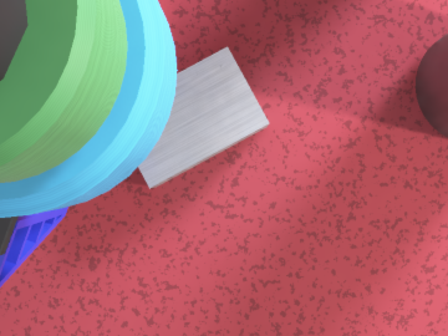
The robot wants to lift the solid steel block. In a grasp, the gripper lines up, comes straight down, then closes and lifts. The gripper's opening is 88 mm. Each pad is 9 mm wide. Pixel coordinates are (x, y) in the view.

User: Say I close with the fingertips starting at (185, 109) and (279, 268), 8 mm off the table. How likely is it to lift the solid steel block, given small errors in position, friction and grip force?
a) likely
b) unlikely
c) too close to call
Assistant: b
